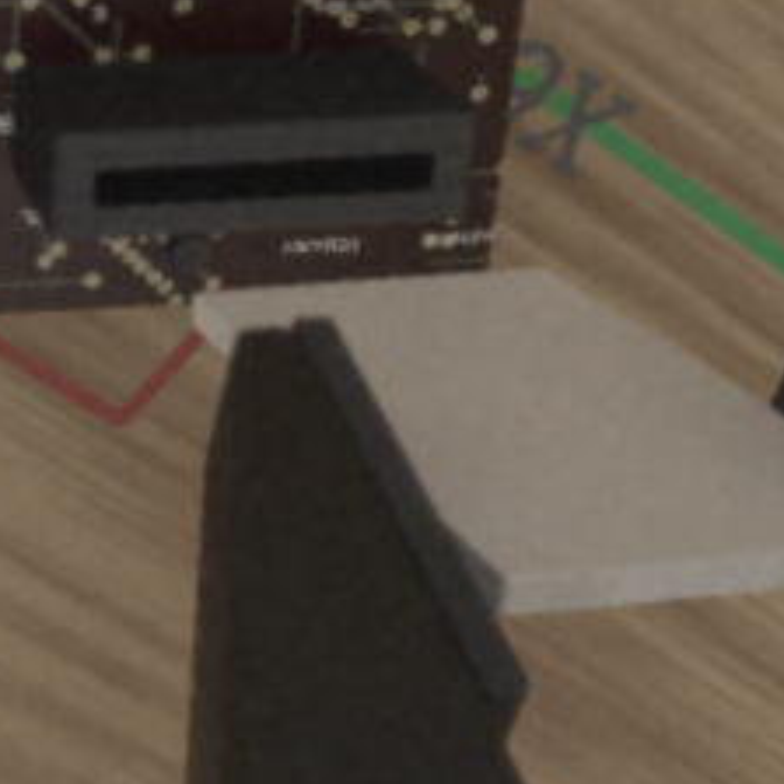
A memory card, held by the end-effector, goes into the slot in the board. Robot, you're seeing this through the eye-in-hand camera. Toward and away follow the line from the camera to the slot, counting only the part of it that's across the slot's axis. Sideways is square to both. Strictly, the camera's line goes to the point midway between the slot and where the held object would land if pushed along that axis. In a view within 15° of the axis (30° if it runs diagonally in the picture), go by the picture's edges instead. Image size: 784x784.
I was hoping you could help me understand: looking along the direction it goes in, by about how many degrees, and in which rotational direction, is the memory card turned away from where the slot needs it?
3° clockwise

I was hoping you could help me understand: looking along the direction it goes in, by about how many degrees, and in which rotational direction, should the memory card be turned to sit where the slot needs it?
3° counterclockwise

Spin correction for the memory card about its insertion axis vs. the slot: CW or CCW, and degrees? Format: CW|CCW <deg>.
CCW 3

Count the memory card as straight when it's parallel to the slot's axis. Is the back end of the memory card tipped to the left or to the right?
right

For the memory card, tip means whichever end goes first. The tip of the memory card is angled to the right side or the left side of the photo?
It is angled to the left side.

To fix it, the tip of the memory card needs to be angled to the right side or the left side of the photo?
It needs to be angled to the right side.
